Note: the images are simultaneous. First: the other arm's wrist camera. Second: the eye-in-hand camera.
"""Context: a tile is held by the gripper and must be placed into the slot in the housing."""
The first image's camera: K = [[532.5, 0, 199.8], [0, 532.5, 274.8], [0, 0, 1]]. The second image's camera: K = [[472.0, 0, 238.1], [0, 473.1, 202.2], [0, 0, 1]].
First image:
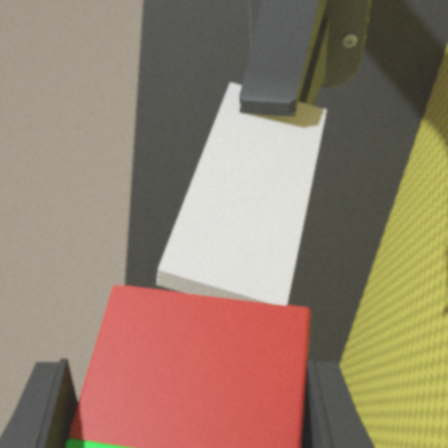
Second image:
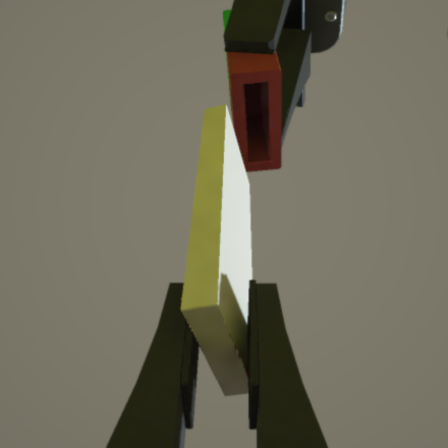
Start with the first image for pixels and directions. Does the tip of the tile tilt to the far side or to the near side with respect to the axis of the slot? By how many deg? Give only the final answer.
Near side, 3 deg

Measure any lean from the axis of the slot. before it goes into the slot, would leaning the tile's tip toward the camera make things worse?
yes

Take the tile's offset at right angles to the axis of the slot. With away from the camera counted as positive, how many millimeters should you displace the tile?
-9.4 mm

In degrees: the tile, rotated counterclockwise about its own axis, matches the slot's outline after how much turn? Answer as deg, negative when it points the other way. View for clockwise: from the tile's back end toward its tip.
-10

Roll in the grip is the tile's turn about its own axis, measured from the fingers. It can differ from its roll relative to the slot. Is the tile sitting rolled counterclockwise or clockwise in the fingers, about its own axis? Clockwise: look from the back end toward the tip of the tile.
Counterclockwise

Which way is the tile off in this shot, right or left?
It's off to the right.

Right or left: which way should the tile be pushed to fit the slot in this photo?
It should be pushed to the left.

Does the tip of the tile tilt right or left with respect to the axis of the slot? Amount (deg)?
Left, 5 deg

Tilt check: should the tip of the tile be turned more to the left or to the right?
right
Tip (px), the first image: [219, 295]
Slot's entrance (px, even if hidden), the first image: [210, 314]
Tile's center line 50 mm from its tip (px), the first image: [264, 141]
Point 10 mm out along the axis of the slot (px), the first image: [218, 270]
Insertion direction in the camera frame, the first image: [-0.17, 0.84, -0.52]
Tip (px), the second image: [228, 148]
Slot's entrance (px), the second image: [257, 125]
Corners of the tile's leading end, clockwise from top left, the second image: [204, 108], [226, 103], [249, 184], [229, 188]
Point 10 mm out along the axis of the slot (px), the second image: [261, 146]
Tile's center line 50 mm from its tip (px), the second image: [223, 284]
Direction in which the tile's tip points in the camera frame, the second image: [0.00, -0.63, 0.77]
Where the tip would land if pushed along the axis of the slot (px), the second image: [226, 128]
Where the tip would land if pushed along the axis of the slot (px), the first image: [212, 337]
